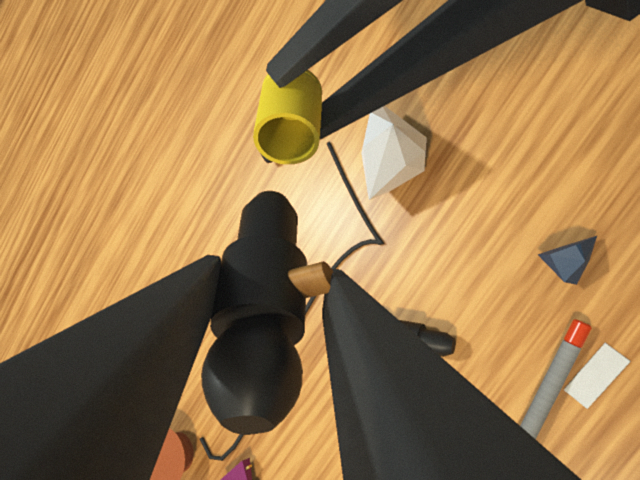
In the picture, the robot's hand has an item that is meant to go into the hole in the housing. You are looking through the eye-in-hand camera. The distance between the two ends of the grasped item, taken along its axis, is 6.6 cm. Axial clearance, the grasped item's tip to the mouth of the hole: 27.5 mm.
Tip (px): (271, 203)
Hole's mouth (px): (286, 140)
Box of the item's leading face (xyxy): [253, 190, 288, 215]
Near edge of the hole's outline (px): (289, 117)
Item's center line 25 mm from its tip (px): (263, 271)
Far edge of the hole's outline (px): (283, 160)
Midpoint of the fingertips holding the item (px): (272, 285)
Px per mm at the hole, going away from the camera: 2.4
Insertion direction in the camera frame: [0.04, -0.78, 0.63]
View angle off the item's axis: 46 degrees
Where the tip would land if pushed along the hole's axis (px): (279, 141)
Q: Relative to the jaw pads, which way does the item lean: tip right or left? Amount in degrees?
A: Left, 1 degree
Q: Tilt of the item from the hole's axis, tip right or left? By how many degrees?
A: Left, 1 degree
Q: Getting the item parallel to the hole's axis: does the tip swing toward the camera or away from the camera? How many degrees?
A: Toward, 2 degrees
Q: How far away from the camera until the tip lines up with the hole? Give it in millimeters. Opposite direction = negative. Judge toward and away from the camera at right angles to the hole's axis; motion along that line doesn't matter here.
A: -1
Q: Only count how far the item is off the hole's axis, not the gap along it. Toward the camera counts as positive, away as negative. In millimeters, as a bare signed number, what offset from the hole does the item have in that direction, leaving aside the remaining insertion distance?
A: -1
